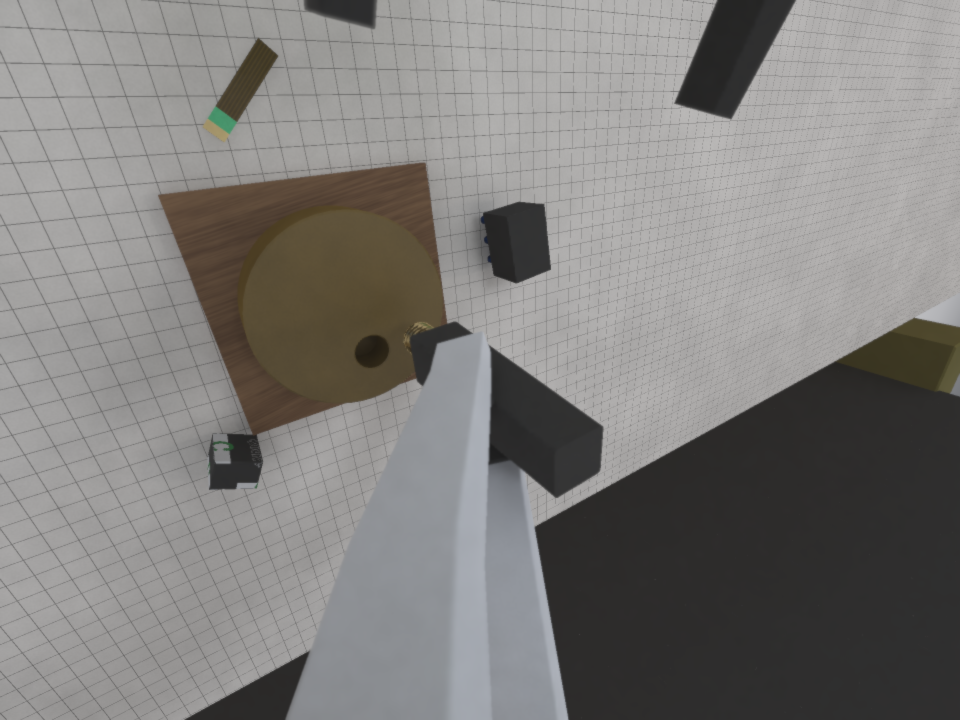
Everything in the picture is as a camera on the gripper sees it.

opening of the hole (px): [372, 352]
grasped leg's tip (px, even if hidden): [418, 337]
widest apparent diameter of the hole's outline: 35 px
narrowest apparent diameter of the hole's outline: 31 px
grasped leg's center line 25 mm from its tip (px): [443, 357]
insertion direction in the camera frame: [-0.51, -0.34, 0.79]
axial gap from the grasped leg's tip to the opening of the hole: 19.2 mm
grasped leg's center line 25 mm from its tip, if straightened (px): [442, 355]
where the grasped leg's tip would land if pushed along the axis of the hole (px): [402, 325]
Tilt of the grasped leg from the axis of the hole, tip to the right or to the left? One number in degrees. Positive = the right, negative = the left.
-2
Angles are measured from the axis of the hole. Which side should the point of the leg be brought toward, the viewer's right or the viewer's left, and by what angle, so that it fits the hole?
The viewer's right, 2°
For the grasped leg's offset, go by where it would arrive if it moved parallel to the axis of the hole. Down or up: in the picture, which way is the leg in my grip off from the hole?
up
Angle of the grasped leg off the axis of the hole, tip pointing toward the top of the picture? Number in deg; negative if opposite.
+2
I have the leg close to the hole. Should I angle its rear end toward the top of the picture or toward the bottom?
Top
